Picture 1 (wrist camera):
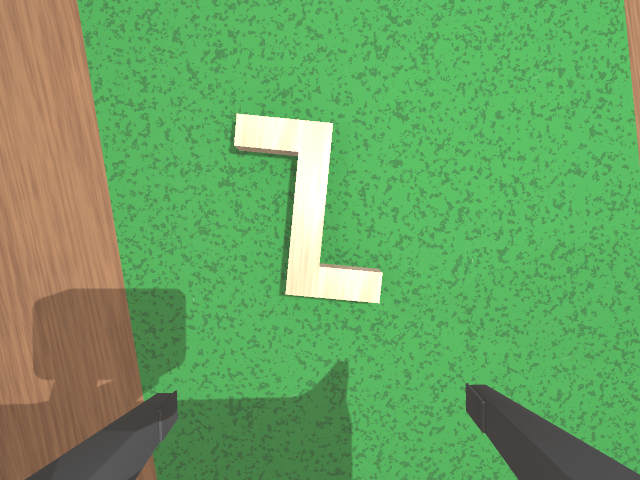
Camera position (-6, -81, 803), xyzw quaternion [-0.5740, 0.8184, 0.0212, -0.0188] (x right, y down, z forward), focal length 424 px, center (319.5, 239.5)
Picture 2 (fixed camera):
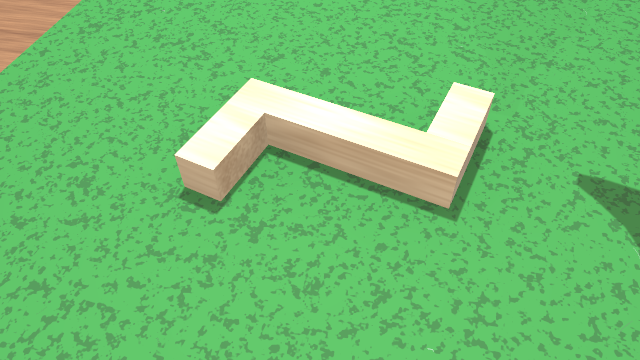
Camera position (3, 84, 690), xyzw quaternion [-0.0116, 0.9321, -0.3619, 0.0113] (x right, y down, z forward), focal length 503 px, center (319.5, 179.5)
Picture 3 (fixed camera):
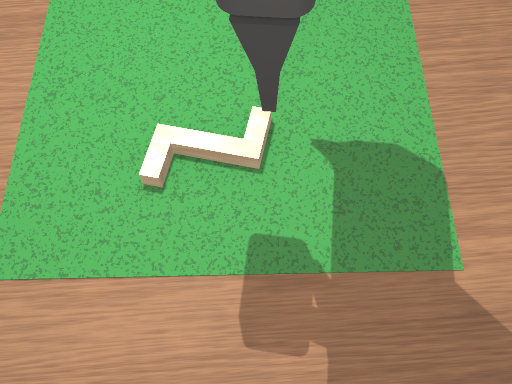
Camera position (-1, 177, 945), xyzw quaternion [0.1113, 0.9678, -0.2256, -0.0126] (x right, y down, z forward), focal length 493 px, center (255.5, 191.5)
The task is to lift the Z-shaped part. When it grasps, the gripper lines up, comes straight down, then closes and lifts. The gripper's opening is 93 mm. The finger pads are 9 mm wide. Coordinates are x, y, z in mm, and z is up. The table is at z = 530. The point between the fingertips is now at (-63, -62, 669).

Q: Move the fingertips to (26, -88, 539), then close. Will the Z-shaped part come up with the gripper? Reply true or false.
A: true

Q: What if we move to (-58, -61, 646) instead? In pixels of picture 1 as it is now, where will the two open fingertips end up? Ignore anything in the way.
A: (190, 366) and (436, 359)

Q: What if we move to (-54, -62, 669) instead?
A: (167, 379) and (456, 371)
